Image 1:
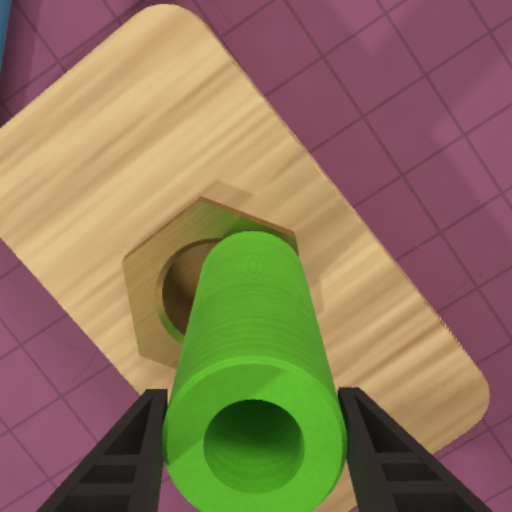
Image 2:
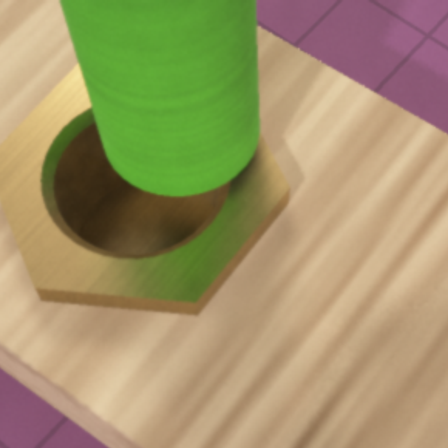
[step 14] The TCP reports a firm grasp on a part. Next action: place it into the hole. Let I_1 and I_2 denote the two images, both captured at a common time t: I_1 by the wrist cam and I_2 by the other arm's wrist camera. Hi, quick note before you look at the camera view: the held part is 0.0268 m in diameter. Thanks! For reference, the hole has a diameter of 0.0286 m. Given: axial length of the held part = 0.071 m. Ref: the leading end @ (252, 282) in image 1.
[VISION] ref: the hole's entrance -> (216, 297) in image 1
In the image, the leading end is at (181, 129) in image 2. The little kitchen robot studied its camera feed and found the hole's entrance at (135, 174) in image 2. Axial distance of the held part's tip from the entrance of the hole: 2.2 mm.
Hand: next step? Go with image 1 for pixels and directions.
Swing the part's back end 2° away from the camera, pivoting on its leading end. Move the part 9 mm left and 5 mm away from the camera. Then slide it straight in.

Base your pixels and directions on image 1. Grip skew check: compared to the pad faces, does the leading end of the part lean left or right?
Right
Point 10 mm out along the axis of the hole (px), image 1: (214, 313)
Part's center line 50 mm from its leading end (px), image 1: (253, 375)
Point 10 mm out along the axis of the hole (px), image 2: (127, 138)
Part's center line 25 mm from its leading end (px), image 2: (162, 16)
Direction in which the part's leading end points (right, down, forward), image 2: [0.04, 0.38, 0.92]
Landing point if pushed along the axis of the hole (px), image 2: (182, 136)
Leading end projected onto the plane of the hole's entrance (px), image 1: (252, 279)

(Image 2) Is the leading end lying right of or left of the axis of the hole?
Right

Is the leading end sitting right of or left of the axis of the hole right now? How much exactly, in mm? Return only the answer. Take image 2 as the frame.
Right, 9 mm
